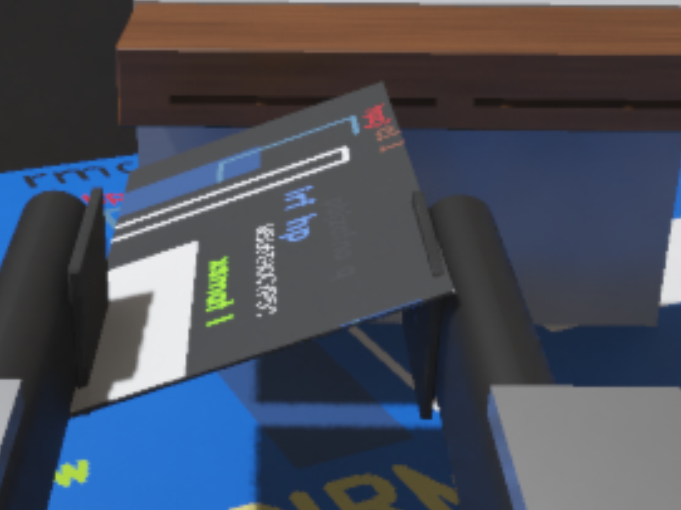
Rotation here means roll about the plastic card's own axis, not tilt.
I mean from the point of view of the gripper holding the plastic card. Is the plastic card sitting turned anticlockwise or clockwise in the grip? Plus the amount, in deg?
anticlockwise, 21.1°

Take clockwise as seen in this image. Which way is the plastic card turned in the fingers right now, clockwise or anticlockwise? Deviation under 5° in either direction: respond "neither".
anticlockwise

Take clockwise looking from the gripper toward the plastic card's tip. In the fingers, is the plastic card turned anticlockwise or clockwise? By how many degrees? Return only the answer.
anticlockwise, 21.1°

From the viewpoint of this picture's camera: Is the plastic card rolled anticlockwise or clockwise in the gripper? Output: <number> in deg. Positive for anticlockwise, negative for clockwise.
21.1
